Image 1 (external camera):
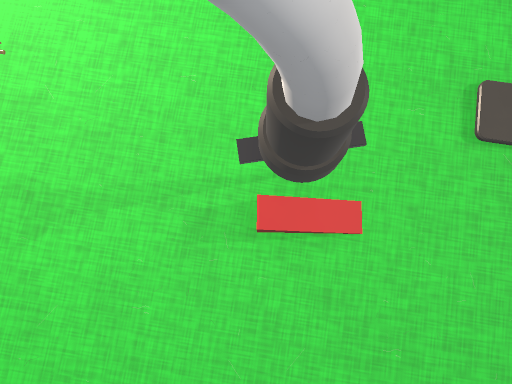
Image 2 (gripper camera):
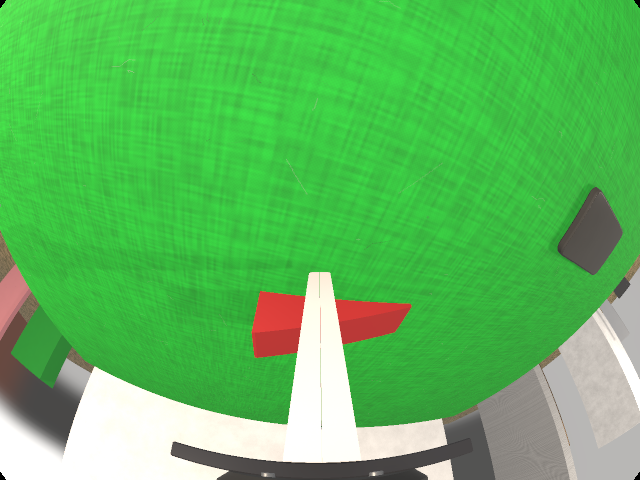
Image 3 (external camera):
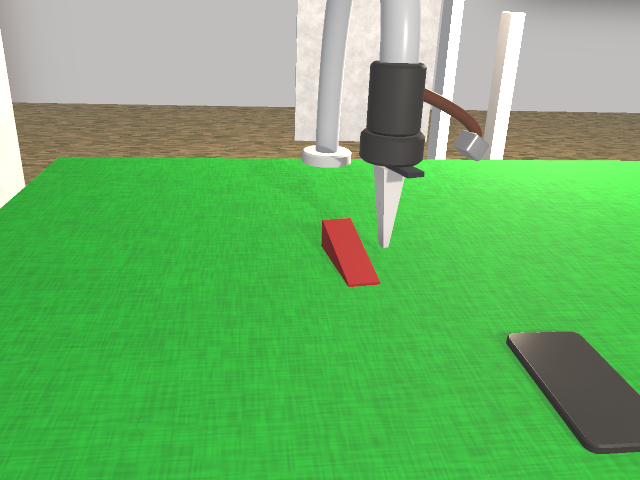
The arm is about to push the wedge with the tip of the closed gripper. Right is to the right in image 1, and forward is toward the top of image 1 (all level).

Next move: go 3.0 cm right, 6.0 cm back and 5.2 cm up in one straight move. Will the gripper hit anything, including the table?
No.
